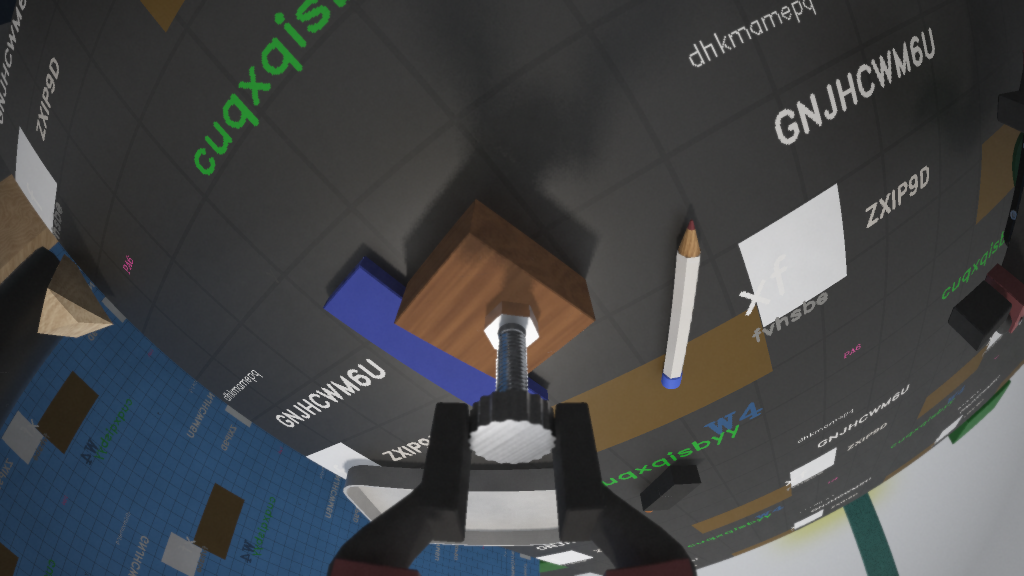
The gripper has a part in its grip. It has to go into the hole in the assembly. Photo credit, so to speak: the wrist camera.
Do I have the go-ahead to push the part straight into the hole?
Yes. It's lined up and straight, so slide it straight in.
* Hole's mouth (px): (511, 333)
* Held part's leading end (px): (511, 338)
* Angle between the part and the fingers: 6 degrees
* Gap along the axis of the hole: 2 mm
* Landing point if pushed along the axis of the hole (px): (511, 333)
